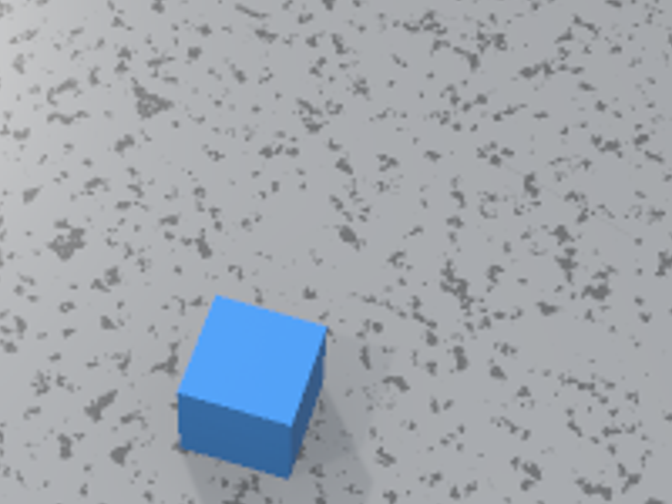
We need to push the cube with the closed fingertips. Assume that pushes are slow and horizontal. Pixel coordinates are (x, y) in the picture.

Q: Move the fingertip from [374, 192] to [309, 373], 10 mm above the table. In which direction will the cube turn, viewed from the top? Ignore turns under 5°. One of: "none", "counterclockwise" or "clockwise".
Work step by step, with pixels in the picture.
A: In the picture, it goes mostly down.
The center of mass is at [252, 387].
The push's line passes right of the center of mass.
Pushing down, right of the center of mass, turns it clockwise.
Answer: clockwise
